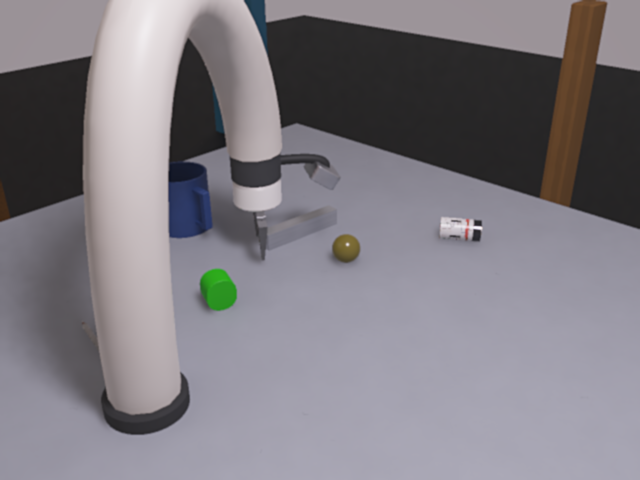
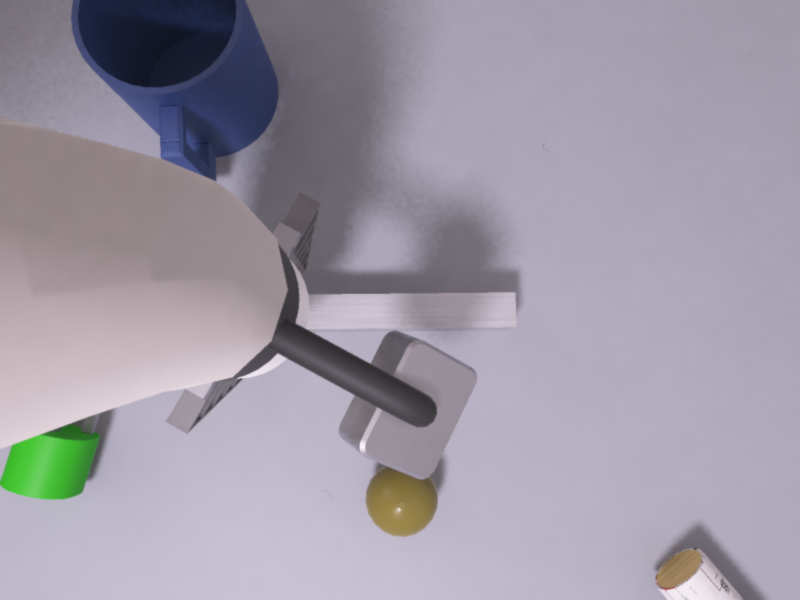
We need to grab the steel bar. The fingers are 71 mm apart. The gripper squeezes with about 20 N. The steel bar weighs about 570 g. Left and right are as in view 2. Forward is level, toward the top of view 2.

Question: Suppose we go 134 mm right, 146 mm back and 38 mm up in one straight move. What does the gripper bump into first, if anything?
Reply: The steel bar
